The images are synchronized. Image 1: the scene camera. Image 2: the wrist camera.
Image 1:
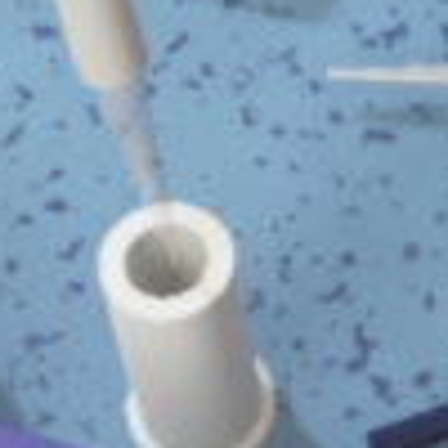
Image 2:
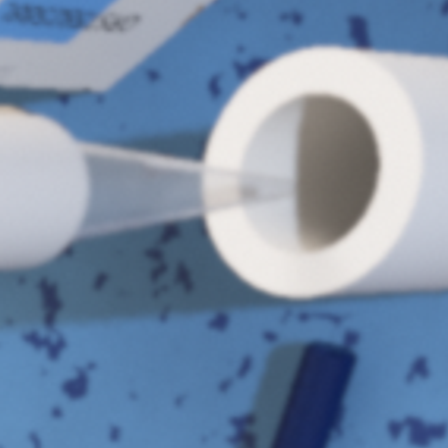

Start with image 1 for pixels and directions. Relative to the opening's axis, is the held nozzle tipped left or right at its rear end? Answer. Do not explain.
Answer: left

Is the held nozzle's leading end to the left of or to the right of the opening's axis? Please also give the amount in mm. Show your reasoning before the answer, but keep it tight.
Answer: Tip at (175, 258), opening at (166, 261)
Gap along the axis ≈ 1.3 mm
Pushed straight in, it lands at (176, 262)
Its miss has a component of 9.9 px right
Scale that way ≈ 5.86 px/mm
Offset = 9.9 / 5.86 = 1.7 mm
Answer: right, 1.7 mm

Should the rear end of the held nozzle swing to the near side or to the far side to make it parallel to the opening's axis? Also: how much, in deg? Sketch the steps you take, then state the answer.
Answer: If it were straight, the held nozzle would be seen about 31° from end-on
It's seen about 39° from end-on
Its rear end leans 39 - 31 = 8° to the far side, so its tip points to the near side
Answer: near side, 8°
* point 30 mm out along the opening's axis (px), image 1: (143, 169)
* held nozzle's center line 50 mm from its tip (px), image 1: (116, 69)
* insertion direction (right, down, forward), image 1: [0.07, 0.49, 0.87]
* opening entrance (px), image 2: (307, 174)
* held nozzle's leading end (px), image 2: (286, 188)
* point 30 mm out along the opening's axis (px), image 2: (123, 170)
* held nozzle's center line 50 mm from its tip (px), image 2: (34, 192)
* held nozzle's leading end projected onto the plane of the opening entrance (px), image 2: (293, 188)
